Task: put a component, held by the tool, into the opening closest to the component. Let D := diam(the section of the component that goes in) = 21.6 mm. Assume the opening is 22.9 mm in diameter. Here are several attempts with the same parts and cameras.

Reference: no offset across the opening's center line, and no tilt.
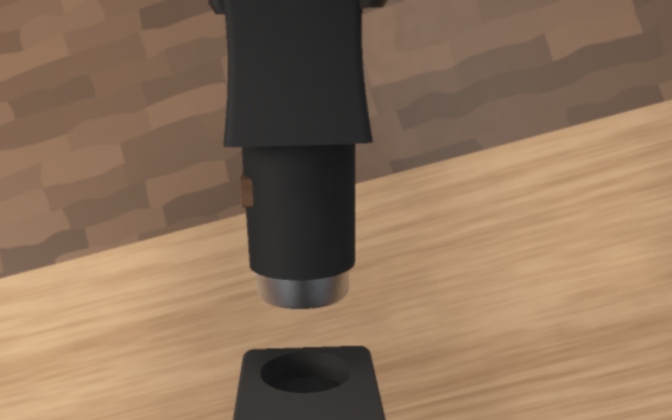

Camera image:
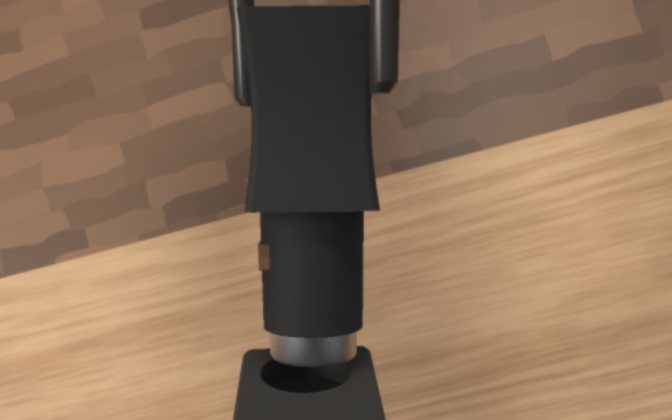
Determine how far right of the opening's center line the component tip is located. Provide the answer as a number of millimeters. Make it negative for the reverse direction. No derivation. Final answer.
2.0

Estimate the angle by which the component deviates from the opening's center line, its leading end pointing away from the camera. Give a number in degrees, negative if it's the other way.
-10
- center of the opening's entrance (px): [306, 371]
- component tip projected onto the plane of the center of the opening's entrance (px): [313, 367]
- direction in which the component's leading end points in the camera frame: [0.01, 0.96, 0.29]

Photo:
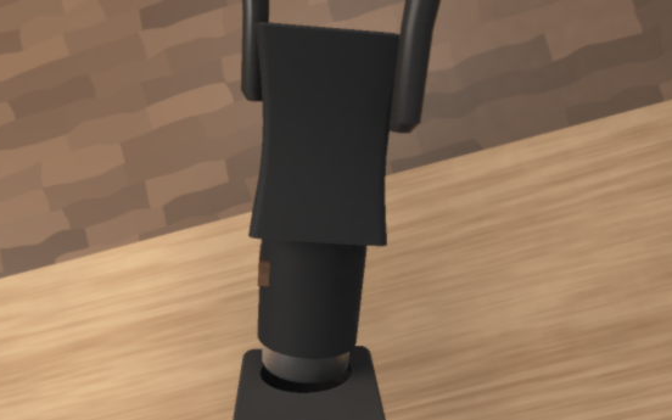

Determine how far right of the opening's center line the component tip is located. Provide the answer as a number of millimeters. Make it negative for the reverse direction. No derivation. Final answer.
-0.2

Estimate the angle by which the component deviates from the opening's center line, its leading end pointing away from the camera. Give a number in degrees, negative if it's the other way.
1
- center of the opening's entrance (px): [306, 371]
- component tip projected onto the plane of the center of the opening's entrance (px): [305, 367]
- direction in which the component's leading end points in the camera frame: [-0.07, 0.89, 0.45]

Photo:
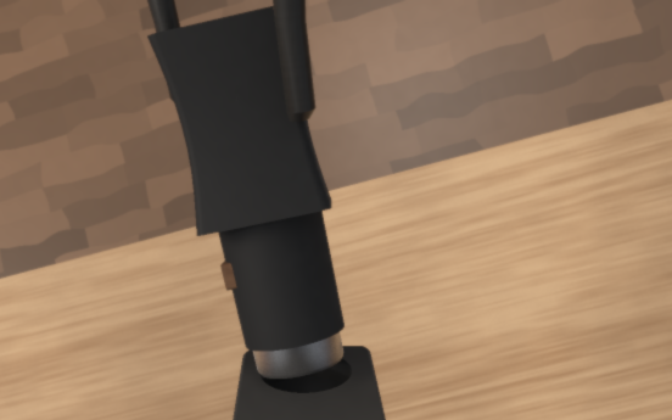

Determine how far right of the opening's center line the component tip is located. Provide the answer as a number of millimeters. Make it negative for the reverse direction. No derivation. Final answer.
-1.1

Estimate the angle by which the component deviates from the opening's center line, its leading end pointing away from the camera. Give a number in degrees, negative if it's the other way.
-10
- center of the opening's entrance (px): [306, 371]
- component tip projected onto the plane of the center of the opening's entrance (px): [301, 374]
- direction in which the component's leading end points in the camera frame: [0.20, 0.94, 0.27]

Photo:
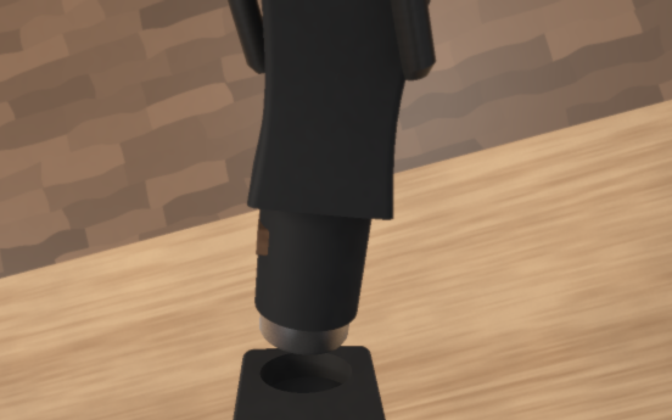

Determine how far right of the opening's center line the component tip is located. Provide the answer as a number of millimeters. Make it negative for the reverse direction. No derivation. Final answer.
-0.3

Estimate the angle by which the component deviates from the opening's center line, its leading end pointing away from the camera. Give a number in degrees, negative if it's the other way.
7
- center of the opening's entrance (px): [306, 371]
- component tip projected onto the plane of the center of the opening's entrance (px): [304, 370]
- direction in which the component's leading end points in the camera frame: [-0.10, 0.83, 0.55]

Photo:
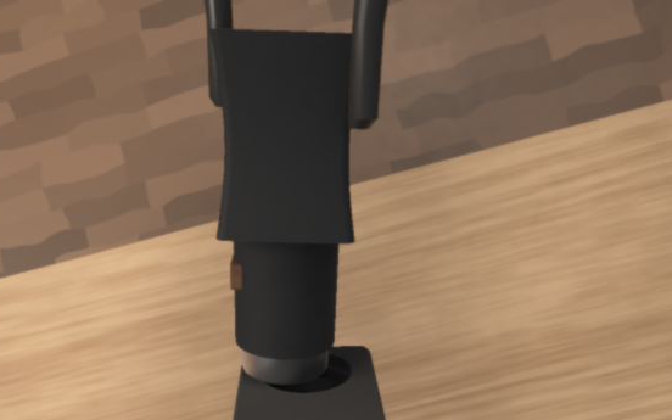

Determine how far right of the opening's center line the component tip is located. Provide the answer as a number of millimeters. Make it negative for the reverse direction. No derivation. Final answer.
-5.3

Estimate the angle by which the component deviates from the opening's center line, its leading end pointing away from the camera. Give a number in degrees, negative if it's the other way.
0
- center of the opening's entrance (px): [306, 371]
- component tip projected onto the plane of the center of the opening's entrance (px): [284, 368]
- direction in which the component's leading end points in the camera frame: [-0.03, 0.90, 0.43]
